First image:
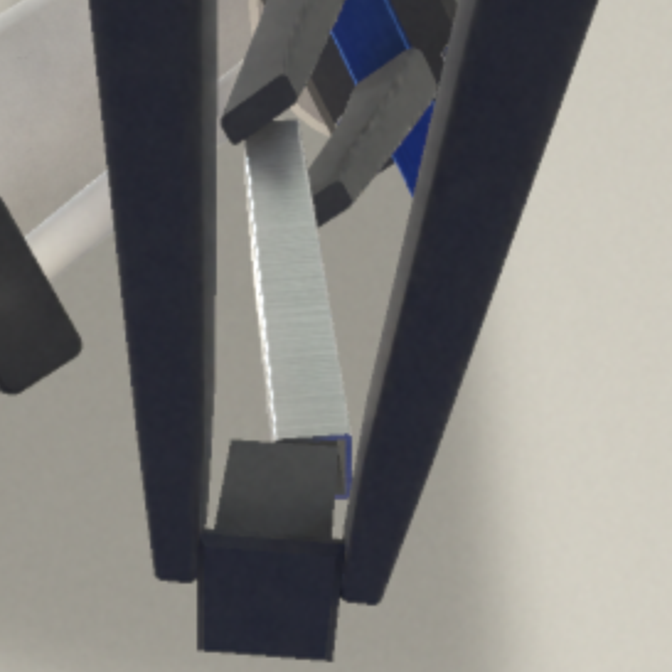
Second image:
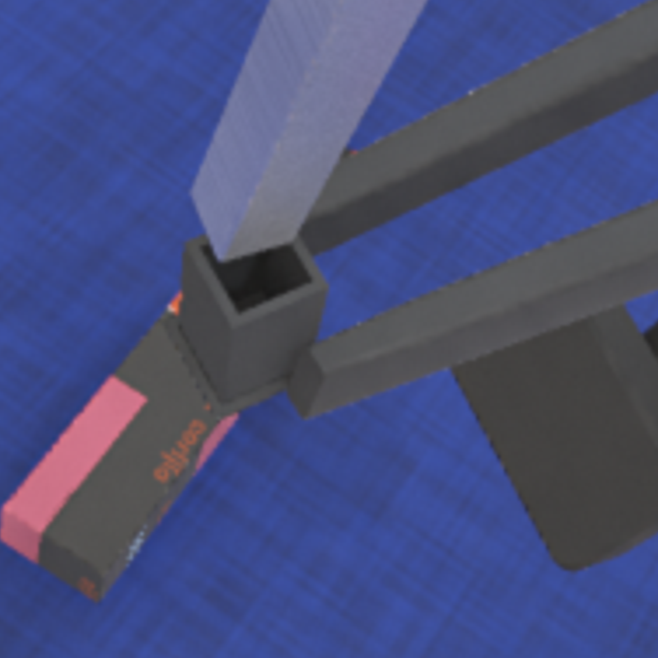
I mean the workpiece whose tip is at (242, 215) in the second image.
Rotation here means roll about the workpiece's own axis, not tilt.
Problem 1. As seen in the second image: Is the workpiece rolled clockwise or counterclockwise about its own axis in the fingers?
counterclockwise
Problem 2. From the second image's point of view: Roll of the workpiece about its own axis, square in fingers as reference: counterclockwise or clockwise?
counterclockwise
